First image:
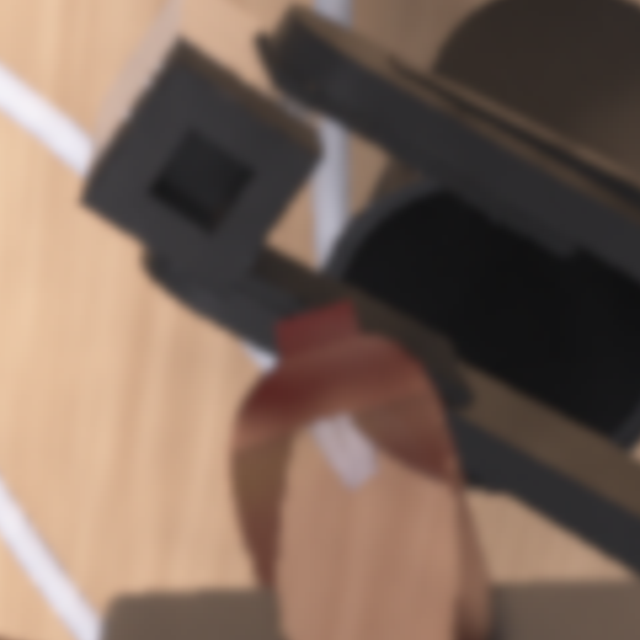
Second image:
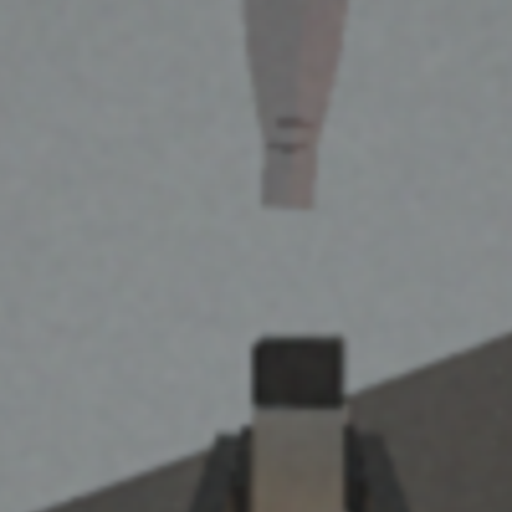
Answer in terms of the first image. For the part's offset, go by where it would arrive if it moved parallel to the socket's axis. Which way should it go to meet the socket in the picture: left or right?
Left
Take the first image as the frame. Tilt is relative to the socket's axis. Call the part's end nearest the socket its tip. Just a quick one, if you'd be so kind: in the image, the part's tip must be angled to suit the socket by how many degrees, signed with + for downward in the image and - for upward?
-2°
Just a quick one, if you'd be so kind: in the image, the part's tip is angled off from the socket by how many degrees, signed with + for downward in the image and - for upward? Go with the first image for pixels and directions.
+2°
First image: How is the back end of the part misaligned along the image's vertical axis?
Tilted up
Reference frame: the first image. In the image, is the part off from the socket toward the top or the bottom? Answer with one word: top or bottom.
bottom
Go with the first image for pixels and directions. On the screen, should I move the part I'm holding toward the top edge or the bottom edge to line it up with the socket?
top
